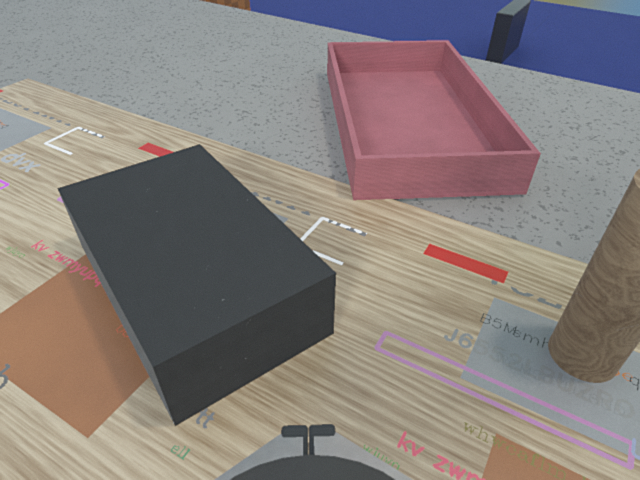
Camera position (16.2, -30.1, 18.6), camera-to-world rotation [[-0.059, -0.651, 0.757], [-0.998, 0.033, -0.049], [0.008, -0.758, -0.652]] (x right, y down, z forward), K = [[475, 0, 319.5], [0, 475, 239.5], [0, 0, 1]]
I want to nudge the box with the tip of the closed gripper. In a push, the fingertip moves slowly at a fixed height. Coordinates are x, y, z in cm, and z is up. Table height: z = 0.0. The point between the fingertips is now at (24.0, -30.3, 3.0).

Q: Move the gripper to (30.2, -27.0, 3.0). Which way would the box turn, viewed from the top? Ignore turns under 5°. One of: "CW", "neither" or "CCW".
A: neither
